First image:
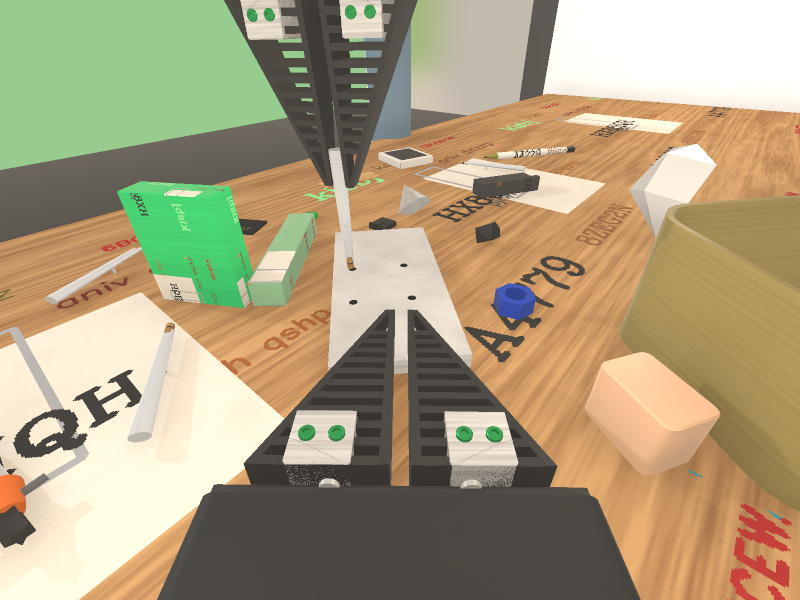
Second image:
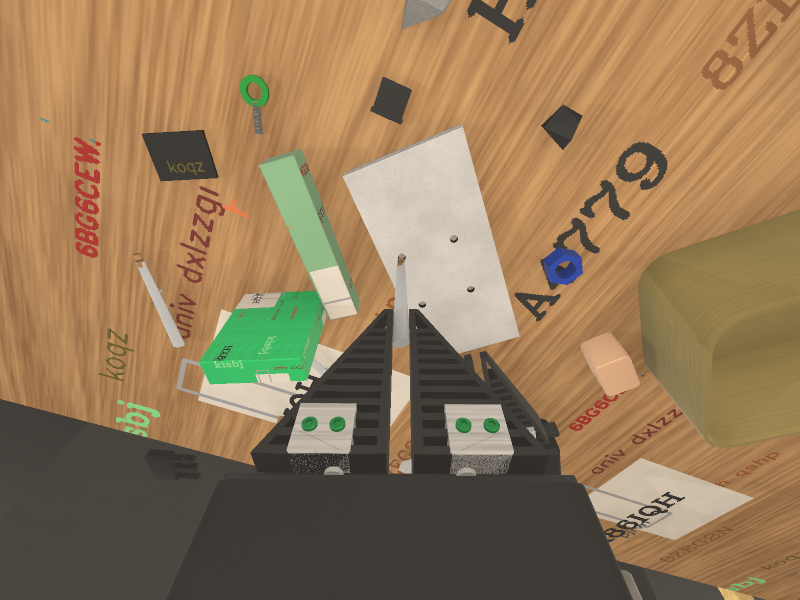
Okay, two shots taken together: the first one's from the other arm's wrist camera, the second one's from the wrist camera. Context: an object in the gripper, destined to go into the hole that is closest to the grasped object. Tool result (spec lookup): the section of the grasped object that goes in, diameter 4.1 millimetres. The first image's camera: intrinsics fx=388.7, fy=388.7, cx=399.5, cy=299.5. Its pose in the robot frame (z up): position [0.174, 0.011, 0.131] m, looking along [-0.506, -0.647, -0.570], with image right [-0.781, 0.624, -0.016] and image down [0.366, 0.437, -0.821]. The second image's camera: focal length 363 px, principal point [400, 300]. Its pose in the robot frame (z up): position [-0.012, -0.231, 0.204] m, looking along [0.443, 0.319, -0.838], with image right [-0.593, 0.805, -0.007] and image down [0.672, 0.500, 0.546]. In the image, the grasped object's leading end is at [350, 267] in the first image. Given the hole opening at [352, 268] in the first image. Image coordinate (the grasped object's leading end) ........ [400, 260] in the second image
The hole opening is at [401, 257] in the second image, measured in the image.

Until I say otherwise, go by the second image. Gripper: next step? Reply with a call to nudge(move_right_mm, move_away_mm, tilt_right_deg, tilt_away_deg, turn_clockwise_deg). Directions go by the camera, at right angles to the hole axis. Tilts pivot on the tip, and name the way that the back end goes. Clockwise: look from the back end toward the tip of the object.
nudge(0.6, -1.2, 0, -3, 0)
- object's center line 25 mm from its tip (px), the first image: [346, 231]
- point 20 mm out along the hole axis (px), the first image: [349, 239]
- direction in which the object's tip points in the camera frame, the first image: [0.03, 0.79, 0.62]
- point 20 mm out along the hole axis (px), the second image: [401, 273]
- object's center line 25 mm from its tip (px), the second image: [400, 284]
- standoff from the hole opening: 2 mm
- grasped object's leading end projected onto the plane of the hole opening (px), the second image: [400, 259]
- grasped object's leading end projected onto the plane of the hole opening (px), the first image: [350, 269]
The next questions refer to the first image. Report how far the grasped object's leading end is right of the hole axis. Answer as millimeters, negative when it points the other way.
-1
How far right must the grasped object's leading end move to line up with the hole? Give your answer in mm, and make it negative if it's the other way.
1
